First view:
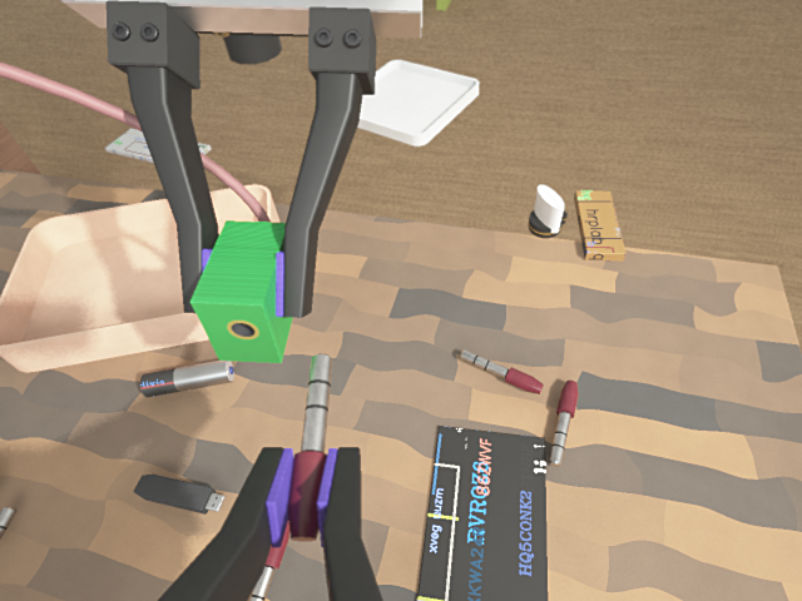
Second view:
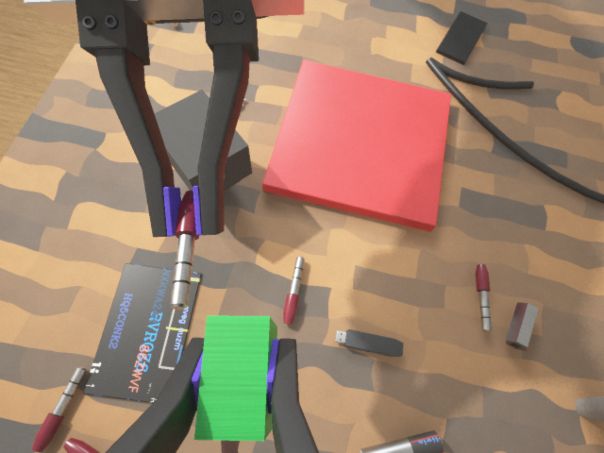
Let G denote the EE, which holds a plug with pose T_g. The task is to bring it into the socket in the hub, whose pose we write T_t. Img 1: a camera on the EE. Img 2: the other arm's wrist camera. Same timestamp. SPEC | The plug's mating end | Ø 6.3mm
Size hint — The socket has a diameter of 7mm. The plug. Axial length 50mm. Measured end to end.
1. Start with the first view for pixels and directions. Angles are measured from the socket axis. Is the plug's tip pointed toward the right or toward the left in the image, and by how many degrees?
Toward the left, 5°
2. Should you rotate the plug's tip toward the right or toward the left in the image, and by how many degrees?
Toward the right, 5°
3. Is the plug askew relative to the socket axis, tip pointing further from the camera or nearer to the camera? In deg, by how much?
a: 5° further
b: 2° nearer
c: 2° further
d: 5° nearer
d
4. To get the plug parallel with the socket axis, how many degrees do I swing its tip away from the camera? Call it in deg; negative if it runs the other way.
5
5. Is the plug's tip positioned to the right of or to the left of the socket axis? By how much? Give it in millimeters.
24.2 mm right
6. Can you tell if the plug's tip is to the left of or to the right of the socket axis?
right
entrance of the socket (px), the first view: (243, 329)
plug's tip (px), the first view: (322, 356)
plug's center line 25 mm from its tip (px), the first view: (313, 438)
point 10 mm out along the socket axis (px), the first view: (234, 357)
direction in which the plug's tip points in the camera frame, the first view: [0.00, -0.83, 0.55]
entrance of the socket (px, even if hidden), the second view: (239, 320)
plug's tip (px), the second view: (178, 308)
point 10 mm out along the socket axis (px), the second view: (241, 292)
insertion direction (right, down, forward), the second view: [-0.01, 0.94, -0.34]
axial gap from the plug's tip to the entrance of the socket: 4.9 mm
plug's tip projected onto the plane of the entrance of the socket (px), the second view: (176, 321)
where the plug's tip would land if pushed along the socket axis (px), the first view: (324, 343)
